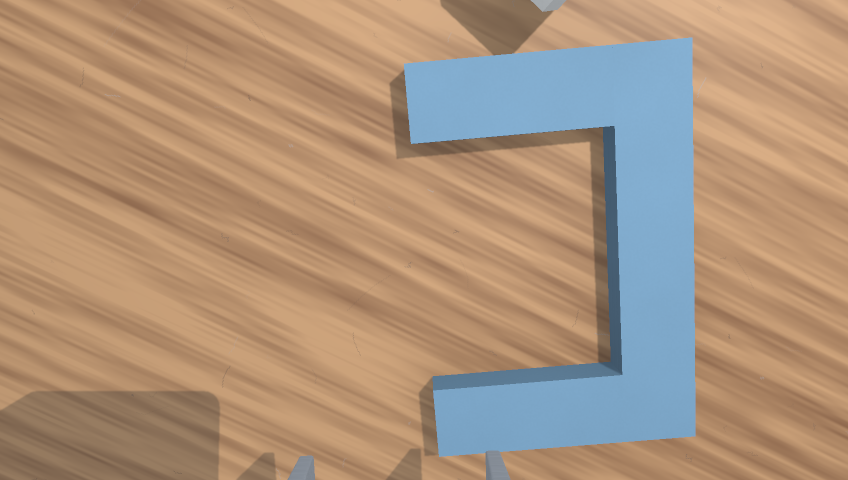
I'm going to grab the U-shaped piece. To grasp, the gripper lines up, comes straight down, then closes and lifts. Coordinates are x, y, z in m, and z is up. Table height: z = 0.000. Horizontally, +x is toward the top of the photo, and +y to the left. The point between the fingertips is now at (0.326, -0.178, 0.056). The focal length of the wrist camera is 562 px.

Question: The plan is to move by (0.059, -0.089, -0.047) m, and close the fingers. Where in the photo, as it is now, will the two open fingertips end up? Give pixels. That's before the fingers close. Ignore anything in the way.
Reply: (583, 251) and (723, 247)

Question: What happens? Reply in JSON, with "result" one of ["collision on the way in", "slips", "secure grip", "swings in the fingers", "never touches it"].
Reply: {"result": "secure grip"}
